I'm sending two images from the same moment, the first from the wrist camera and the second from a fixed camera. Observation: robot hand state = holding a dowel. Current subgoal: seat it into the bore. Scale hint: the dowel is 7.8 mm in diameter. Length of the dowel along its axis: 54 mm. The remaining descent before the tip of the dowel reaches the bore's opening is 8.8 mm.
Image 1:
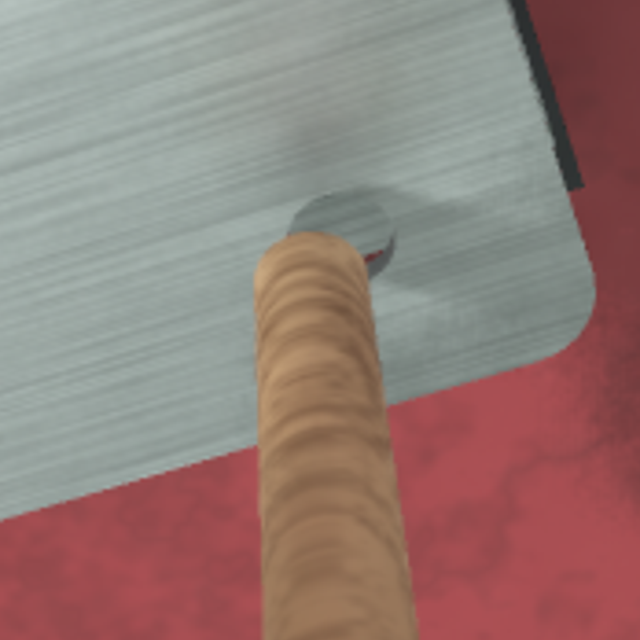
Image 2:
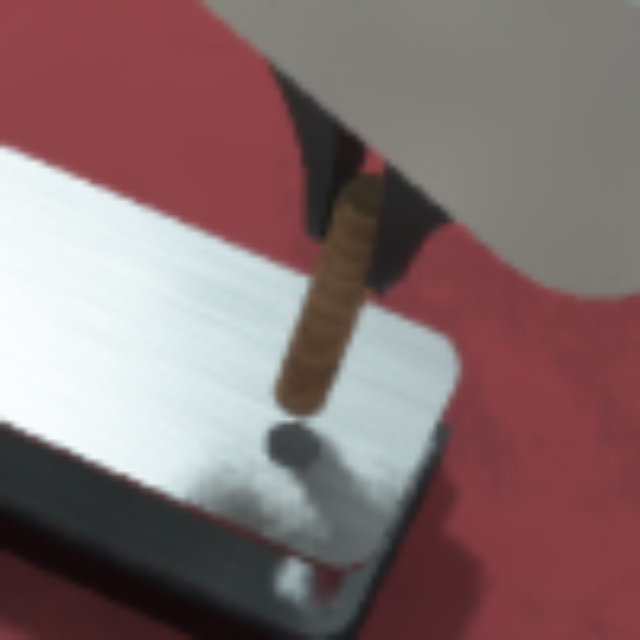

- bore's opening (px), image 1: (341, 241)
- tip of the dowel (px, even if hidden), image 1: (310, 277)
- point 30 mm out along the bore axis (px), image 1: (352, 510)
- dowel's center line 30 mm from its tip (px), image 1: (336, 581)
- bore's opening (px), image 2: (292, 445)
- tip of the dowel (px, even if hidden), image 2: (300, 395)
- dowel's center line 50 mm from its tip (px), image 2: (366, 211)
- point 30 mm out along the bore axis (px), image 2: (322, 339)
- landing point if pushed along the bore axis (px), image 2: (291, 425)
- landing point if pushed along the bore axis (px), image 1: (309, 213)
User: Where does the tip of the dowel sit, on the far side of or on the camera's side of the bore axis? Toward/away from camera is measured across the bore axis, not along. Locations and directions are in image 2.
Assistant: far side
